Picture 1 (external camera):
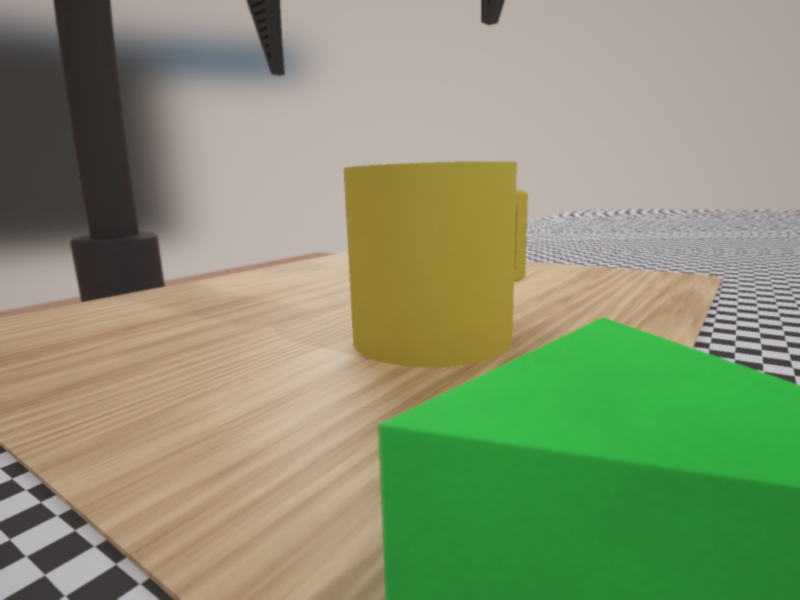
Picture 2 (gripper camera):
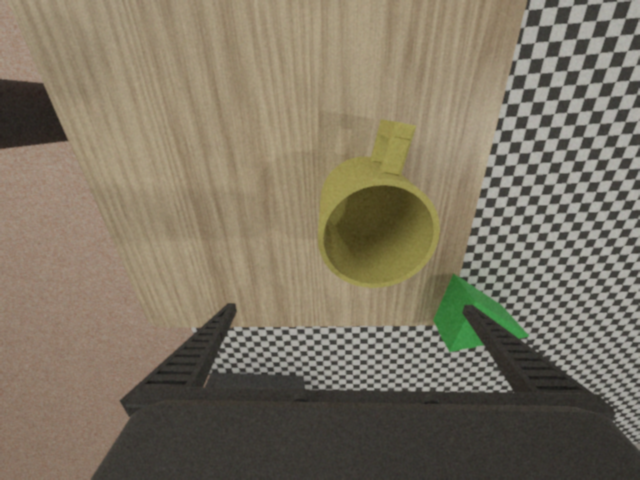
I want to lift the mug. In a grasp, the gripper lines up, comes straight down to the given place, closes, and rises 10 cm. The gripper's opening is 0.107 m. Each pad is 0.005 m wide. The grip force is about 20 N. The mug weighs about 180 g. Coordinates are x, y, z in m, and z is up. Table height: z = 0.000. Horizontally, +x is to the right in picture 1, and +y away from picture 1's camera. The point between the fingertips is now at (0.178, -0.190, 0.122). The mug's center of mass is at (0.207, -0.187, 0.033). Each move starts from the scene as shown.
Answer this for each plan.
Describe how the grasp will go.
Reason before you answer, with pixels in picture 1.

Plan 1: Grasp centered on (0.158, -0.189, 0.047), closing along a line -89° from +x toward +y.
Open fingertips: (341, 227) and (309, 254)
Their height above the table: 0.047 m
Way in: clear.
Between the pads: nothing. They close 0.006 m to the side of it.
Answer: The fingers miss it, and close on air.

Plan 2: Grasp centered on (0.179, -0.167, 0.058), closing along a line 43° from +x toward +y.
Open fingertips: (278, 217) and (451, 204)
Their height above the table: 0.058 m
Way in: clear.
The fingers overlap it by 0.019 m from their tips.
They meet a corner or a slope.
That's too steep for friction to hold.
Answer: It slips out as the fingers close.

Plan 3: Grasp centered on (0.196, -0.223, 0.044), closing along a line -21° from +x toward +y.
Open fingertips: (295, 249) and (567, 256)
Their height above the table: 0.044 m
Way in: clear.
The fingers overlap it by 0.032 m from their tips.
They only catch its edge, so the first finger pushes it aside.
Answer: A finger catches its edge, and pushes it aside.

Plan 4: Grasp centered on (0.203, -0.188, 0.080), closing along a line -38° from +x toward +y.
Open fingertips: (340, 163) and (552, 149)
Their height above the table: 0.080 m
Way in: clear.
Between the pads: nothing. They close 0.003 m short of it.
Answer: The fingers miss it, and close on air.

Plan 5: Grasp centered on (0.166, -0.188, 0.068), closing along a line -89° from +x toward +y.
Open fingertips: (355, 187) and (331, 190)
Their height above the table: 0.068 m
Way in: clear.
The fingers overlap it by 0.008 m from their tips.
They only catch its edge, so the first finger pushes it aside.
Answer: A finger catches its edge, and pushes it aside.
